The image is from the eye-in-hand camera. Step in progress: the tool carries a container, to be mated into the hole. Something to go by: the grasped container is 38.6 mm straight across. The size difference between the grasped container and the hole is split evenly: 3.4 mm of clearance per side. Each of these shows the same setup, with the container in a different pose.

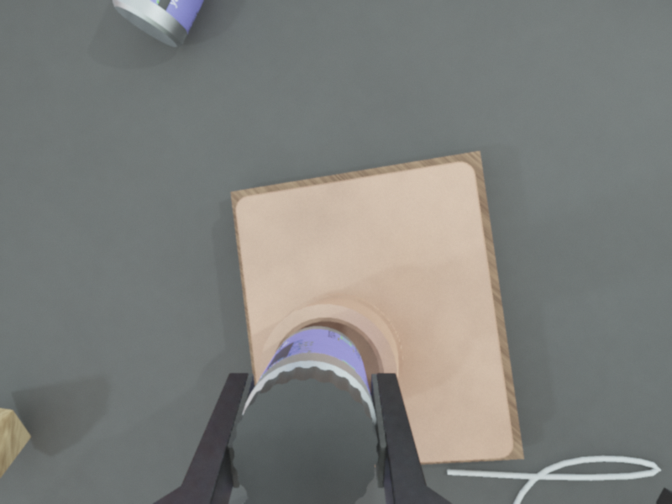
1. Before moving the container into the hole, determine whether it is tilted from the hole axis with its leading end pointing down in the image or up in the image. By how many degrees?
0°
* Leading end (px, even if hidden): [317, 370]
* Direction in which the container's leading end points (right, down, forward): [0.00, 0.01, 1.00]

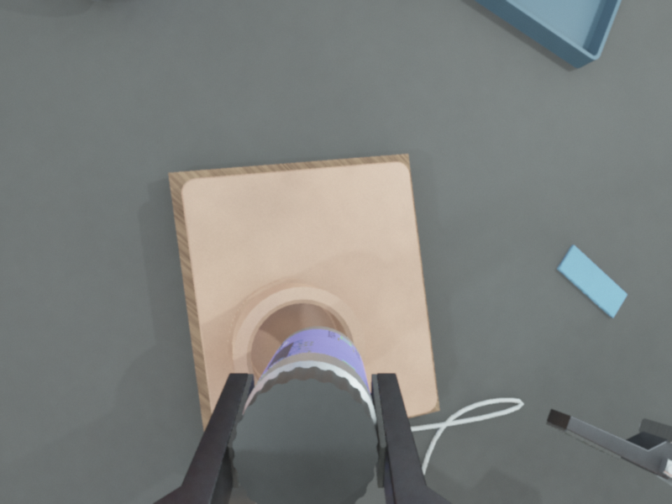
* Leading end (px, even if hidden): [317, 370]
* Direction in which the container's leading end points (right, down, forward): [0.00, 0.01, 1.00]

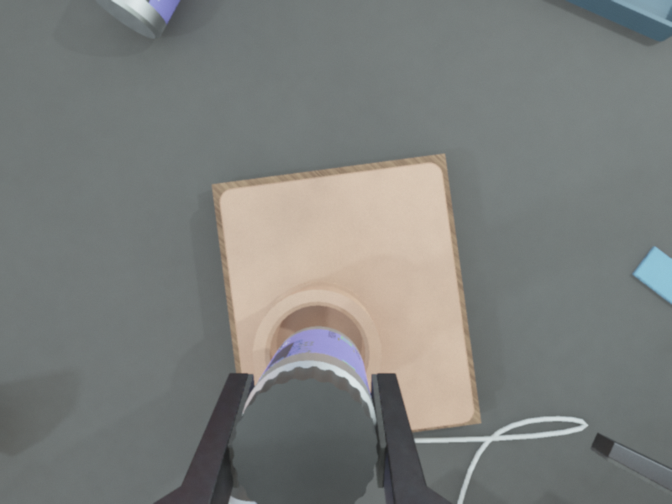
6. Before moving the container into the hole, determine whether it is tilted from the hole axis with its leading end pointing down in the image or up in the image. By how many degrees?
0°
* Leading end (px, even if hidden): [318, 370]
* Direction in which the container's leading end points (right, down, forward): [0.00, 0.01, 1.00]

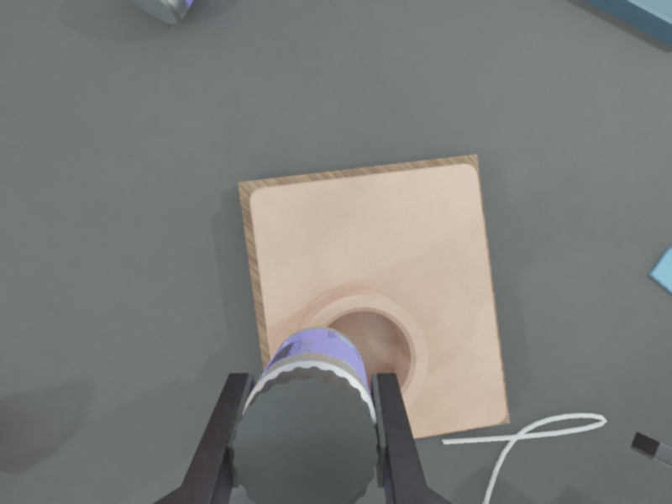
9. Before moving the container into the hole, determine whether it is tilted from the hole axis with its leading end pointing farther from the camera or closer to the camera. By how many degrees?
3° farther
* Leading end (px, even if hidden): [317, 370]
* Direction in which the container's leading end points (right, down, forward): [0.00, 0.01, 1.00]
